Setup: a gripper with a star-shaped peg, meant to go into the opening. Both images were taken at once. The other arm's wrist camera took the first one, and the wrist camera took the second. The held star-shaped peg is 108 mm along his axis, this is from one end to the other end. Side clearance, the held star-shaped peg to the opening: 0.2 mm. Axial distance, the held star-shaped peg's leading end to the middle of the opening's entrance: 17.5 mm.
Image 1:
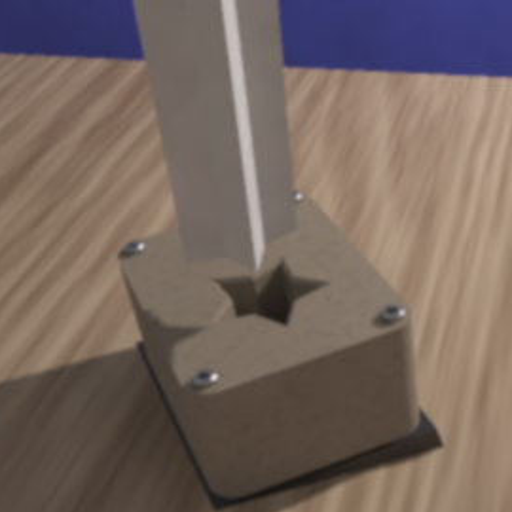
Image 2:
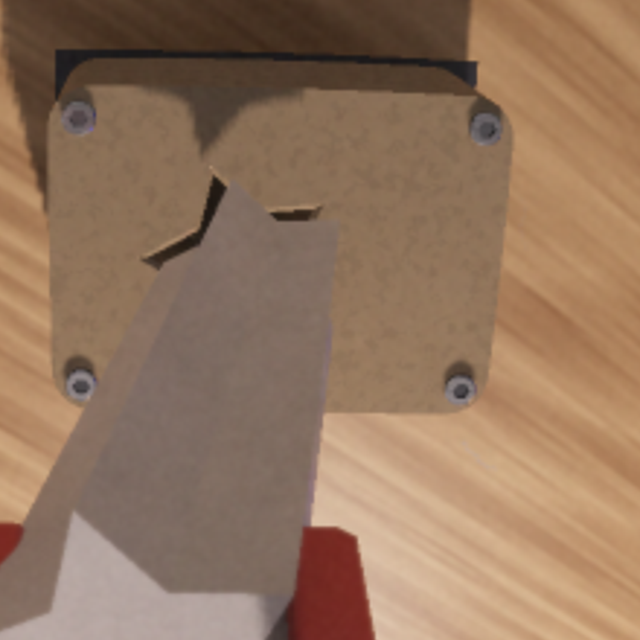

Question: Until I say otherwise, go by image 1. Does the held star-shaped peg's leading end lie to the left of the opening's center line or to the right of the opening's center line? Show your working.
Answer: Leading end at (235, 235), opening at (264, 292)
Gap along the axis ≈ 17.5 mm
Pushed straight in, it lands at (247, 293)
Its miss has a component of 16.6 px to the left
Scale that way ≈ 3.79 px/mm
Offset = 16.6 / 3.79 = 4.4 mm
So: Left

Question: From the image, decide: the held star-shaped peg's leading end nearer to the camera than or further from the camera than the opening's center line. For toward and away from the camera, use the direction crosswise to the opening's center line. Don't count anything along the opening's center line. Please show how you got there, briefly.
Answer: Image 1: leading end at (235, 235), opening at (264, 292)
Image 2: leading end at (259, 268), opening at (239, 259)
Let g be the gap along the axis, d the offset away from image 1's camera, and s the offset to the right in image 1
s ≈ -4.4 mm
In image 1 it looks 15.3 mm out along the axis: 0.84 g + 0.54 d + 0.01 s = 15.3
In image 2 it looks 2.9 mm across the axis (right is positive): 0.9 d - 0.43 s = 2.9
Solving: g = 17.5 mm, d = 1.1 mm
So: Further

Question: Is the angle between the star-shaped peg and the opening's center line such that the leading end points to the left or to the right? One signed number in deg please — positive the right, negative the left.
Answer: -3

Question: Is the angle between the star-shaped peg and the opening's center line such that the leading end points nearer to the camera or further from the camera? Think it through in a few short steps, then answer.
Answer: Leading end at (235, 235)
50 mm back along its center line: (208, 49)
If it were straight, that would be at (194, 35)
The difference has a component of 13.1 px nearer to the camera
At about 1.65 px/mm, that's 13.1 / 1.65 = 7.9 mm
Its rear end leans asin(7.9 / 50) = 9° that way, so its leading end points further from the camera
So: Further
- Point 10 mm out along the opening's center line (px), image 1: (258, 260)
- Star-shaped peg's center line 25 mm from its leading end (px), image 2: (242, 322)
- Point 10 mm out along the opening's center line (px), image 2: (242, 277)
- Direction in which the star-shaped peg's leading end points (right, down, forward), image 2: [0.17, -0.40, 0.90]
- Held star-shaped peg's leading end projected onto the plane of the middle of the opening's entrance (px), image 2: (251, 238)
